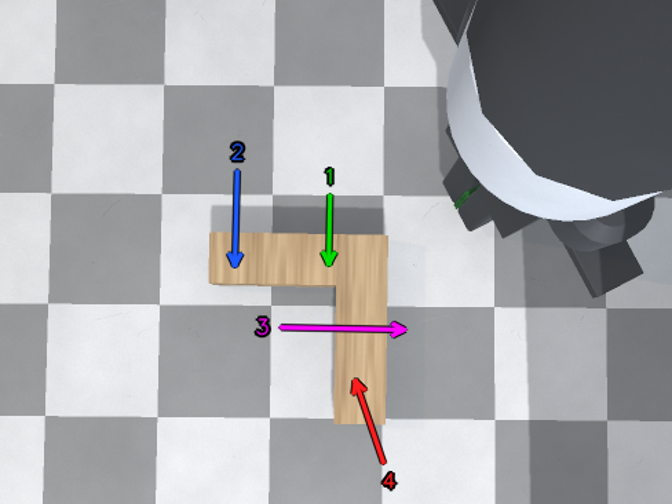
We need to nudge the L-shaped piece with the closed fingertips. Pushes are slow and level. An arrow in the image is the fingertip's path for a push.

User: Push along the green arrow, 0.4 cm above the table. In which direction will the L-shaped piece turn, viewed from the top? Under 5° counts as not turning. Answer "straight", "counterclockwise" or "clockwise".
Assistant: straight
